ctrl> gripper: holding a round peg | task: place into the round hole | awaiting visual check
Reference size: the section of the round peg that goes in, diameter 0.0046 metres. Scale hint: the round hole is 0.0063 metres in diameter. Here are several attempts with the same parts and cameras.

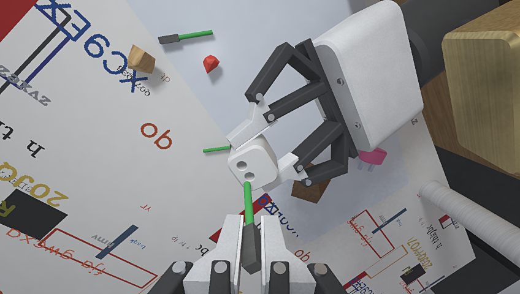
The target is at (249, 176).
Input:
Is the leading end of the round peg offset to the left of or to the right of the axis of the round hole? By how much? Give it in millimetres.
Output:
1.3 mm left

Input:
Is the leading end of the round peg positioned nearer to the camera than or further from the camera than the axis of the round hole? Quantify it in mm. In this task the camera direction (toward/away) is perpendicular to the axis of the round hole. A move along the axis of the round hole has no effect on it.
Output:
4.1 mm further
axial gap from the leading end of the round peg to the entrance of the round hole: 2.4 mm

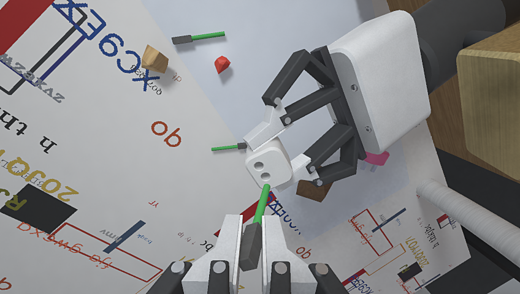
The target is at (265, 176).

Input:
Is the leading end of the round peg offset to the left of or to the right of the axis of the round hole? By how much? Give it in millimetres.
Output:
0.6 mm right

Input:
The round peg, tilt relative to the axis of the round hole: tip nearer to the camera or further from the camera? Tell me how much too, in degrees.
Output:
4° further

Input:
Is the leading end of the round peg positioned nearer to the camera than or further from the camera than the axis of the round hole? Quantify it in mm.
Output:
1.9 mm further
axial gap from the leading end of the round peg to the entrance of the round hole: 8.5 mm

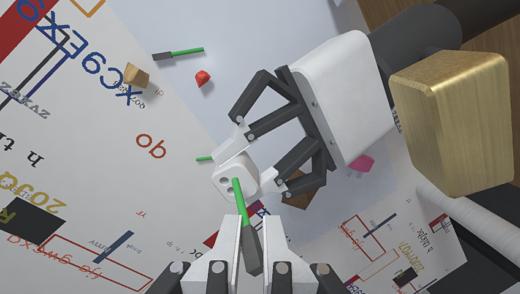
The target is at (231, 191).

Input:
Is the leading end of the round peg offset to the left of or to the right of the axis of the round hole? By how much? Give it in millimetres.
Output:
0.6 mm right

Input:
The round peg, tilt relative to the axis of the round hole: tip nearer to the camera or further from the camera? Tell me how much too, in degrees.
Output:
5° nearer

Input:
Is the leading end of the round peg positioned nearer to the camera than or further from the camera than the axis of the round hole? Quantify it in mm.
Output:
16.8 mm nearer
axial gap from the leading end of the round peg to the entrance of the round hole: 9.8 mm

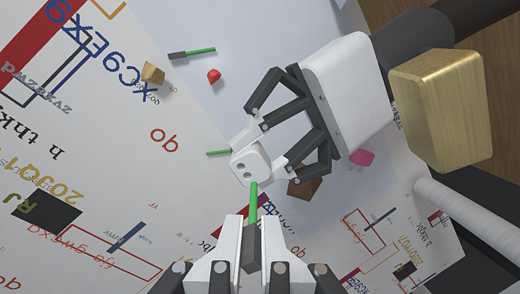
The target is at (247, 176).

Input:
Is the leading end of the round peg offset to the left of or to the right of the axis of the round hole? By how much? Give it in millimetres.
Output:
5.2 mm right

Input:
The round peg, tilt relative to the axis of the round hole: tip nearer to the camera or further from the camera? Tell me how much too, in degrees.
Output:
1° nearer

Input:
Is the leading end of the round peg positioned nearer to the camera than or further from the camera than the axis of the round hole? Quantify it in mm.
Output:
11.5 mm nearer
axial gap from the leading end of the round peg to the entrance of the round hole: 26.5 mm

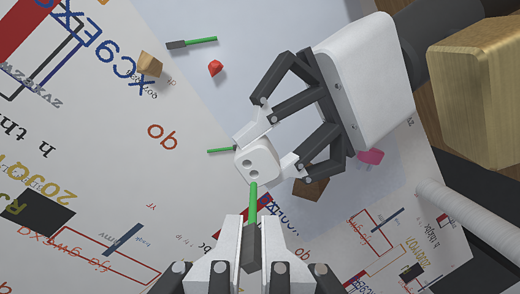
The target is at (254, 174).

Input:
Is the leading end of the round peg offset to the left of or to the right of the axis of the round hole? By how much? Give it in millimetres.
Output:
0.0 mm

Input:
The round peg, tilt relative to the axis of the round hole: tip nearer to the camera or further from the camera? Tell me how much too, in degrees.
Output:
0°

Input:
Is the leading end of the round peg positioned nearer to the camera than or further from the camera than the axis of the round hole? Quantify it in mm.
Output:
0.0 mm
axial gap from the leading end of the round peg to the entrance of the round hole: 12.0 mm

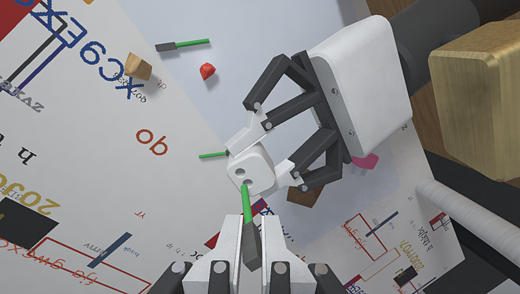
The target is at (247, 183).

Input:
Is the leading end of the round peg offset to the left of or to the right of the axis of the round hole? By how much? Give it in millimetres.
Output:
2.4 mm left

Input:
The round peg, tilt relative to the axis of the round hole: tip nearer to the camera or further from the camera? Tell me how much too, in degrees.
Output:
3° further

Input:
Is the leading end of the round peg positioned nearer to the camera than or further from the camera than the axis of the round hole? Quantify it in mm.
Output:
0.8 mm further
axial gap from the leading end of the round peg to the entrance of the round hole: 3.0 mm

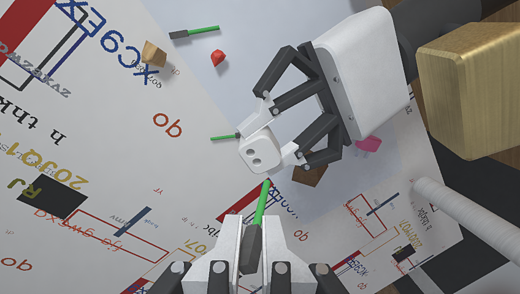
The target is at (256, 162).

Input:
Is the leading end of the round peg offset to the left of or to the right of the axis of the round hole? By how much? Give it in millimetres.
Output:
6.9 mm right

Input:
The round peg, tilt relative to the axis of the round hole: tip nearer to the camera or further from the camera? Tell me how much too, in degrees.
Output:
0°

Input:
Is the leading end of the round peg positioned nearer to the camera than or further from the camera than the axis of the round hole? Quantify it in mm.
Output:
2.3 mm nearer
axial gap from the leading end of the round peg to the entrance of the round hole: 27.3 mm

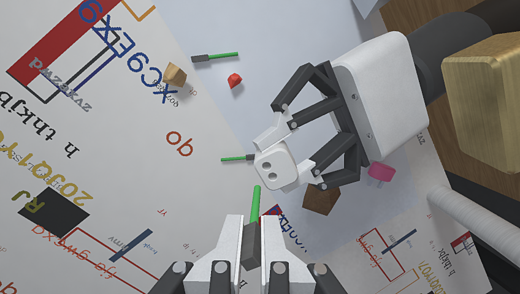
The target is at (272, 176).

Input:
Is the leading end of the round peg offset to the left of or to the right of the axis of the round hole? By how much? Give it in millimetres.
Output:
10.4 mm left

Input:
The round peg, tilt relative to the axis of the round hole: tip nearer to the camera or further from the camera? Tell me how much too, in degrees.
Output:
0°

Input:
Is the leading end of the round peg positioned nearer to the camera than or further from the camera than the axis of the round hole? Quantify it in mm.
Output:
0.6 mm nearer
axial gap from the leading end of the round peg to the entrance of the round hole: 16.6 mm
